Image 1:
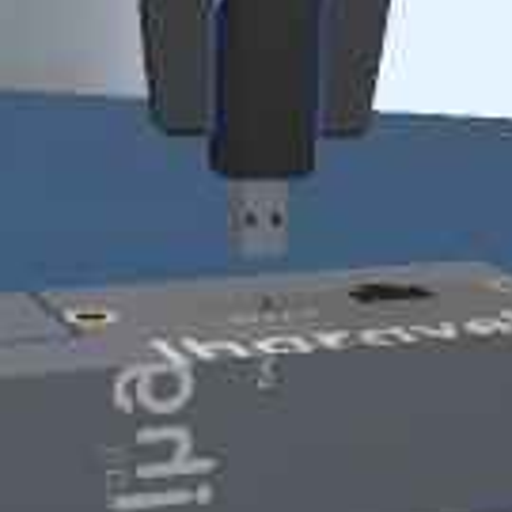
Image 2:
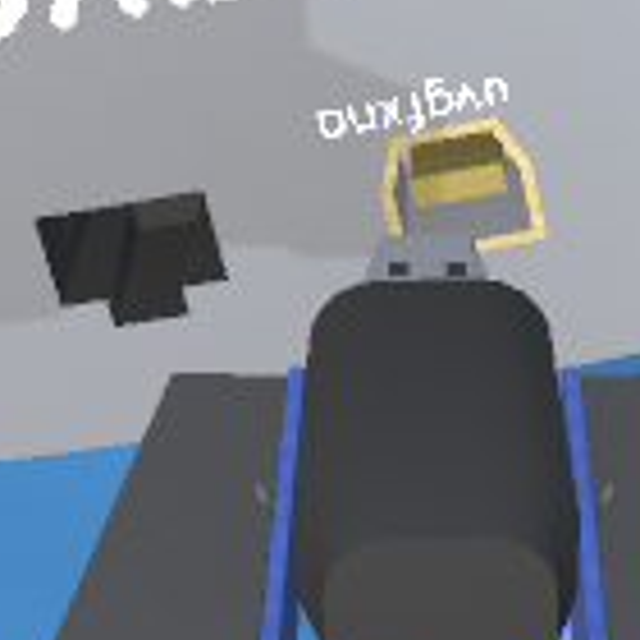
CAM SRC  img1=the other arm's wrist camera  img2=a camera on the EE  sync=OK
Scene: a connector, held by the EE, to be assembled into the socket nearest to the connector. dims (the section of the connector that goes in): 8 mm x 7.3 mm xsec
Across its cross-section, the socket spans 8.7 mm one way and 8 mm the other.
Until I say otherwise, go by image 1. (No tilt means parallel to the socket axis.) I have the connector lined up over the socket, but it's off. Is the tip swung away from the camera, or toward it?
Away from the camera.
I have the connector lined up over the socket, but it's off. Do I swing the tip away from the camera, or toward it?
Toward the camera.
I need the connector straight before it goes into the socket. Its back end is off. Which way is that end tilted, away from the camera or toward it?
Toward the camera.
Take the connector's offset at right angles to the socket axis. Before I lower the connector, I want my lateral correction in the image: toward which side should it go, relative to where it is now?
The left.
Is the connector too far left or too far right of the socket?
right
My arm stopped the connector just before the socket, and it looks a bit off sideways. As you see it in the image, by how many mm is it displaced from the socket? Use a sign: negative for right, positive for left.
-2 mm
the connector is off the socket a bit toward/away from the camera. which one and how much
away, 4 mm
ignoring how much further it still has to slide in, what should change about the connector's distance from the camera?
make it closer
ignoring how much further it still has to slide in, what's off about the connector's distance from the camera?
it's too far
